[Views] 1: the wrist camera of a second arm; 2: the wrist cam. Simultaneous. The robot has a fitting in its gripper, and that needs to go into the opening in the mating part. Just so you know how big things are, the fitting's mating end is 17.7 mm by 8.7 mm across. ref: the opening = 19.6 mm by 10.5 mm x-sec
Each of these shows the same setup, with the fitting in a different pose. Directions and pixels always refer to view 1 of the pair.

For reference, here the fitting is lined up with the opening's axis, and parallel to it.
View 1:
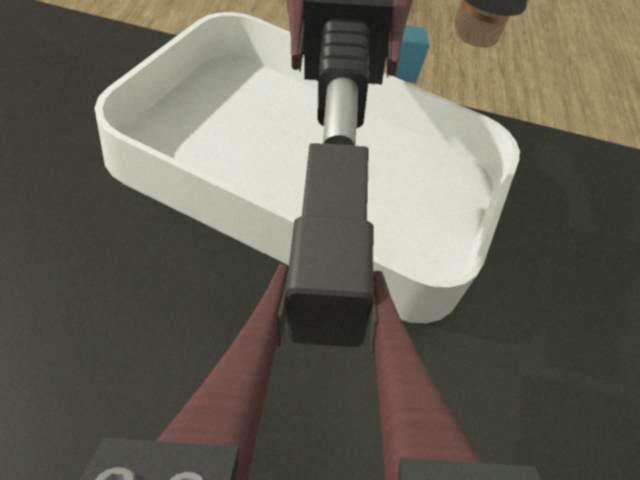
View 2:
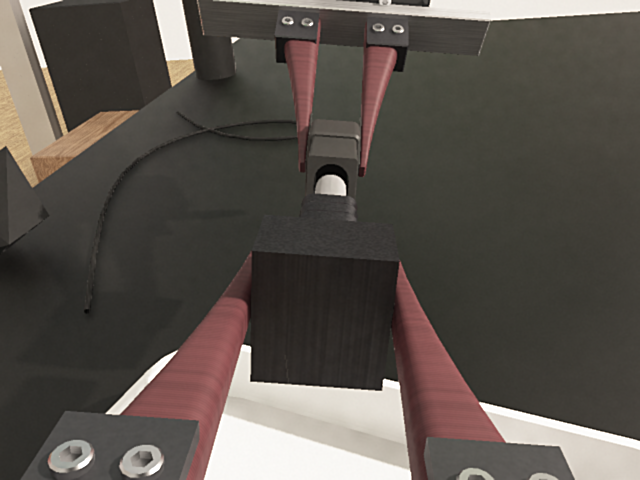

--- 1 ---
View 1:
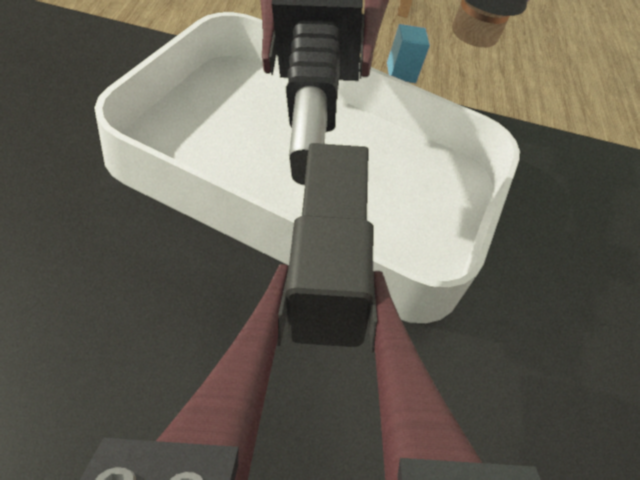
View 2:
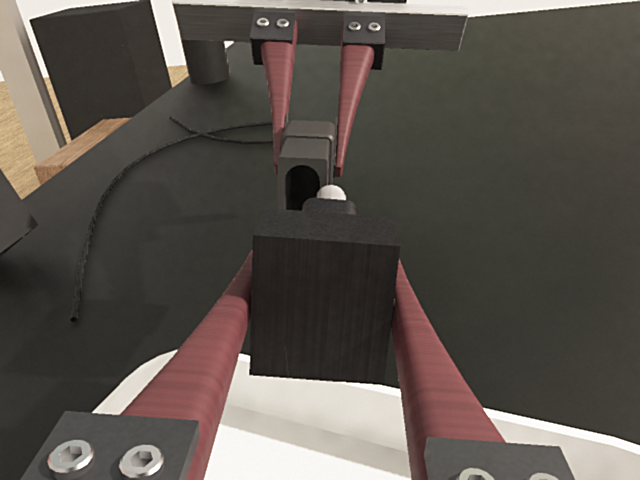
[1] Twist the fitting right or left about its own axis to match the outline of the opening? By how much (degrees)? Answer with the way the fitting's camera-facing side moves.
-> Right, 2 deg
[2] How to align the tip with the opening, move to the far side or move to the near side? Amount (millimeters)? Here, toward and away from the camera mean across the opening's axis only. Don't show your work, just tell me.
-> Near side, 3.6 mm
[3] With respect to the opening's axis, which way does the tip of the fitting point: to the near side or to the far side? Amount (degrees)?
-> Far side, 5 deg
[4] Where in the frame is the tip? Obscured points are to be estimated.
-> (305, 168)

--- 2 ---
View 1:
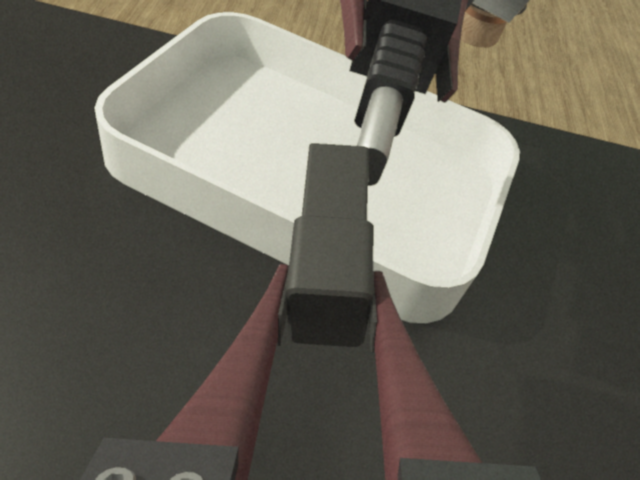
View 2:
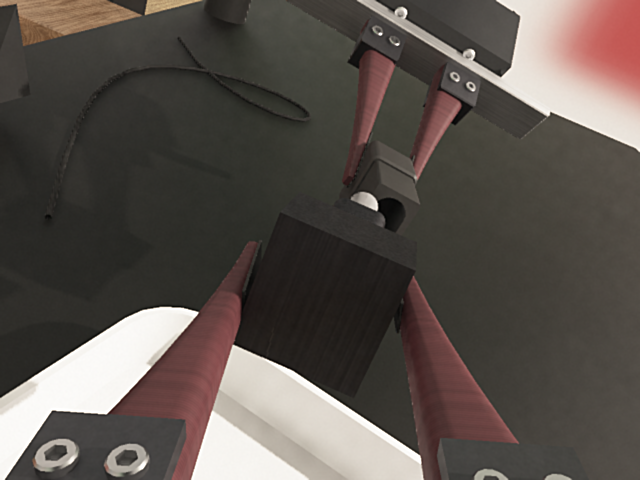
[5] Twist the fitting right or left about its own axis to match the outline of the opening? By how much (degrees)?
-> Left, 8 deg
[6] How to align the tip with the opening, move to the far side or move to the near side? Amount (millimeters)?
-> Near side, 0.5 mm
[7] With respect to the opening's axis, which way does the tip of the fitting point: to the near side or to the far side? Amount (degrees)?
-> Far side, 3 deg
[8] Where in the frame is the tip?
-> (367, 167)

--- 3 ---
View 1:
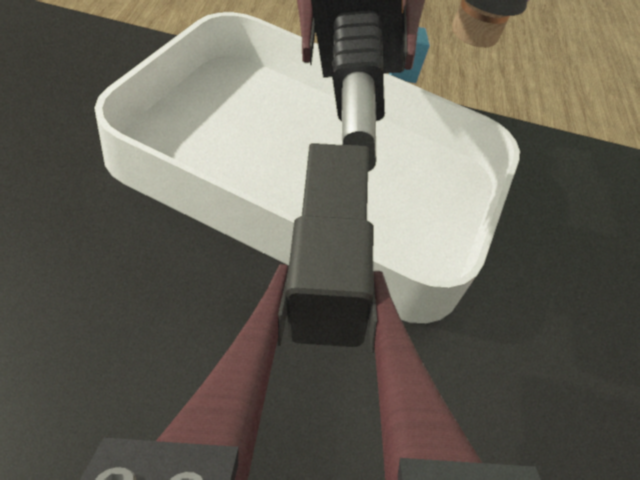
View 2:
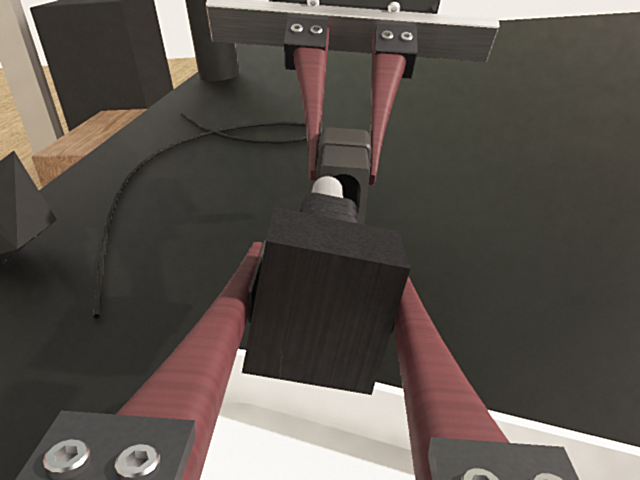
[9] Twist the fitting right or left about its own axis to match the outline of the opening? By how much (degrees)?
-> Right, 8 deg
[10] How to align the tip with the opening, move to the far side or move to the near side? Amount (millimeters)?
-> Far side, 2.1 mm
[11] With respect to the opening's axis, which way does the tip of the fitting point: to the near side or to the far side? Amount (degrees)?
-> Far side, 1 deg
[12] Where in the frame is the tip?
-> (359, 153)
